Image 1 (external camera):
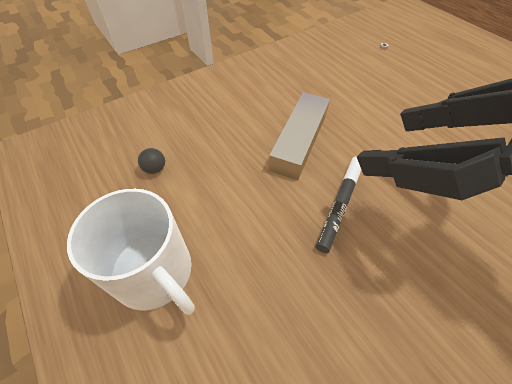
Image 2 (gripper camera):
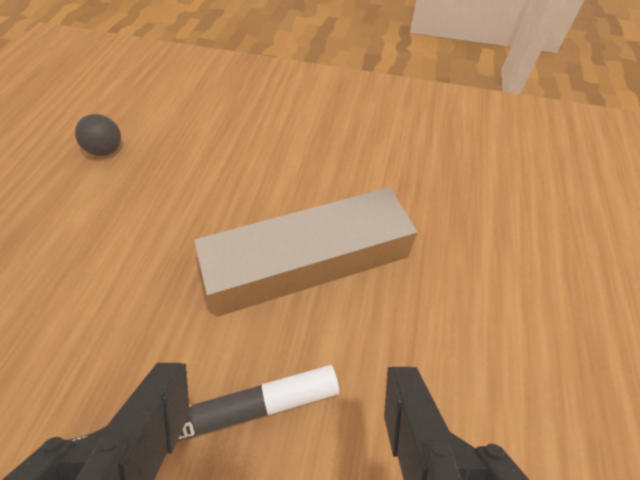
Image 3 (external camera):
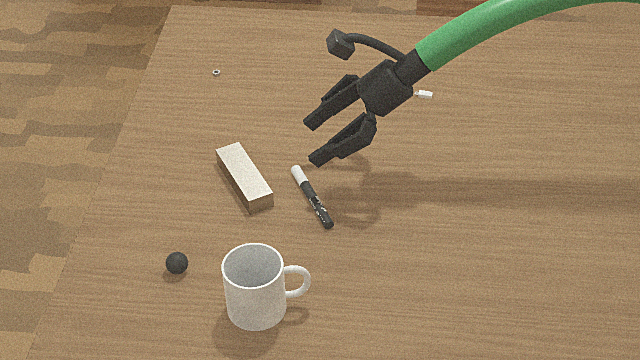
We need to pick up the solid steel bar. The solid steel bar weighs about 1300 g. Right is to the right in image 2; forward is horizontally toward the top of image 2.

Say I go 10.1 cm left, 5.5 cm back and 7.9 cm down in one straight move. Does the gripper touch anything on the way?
Yes
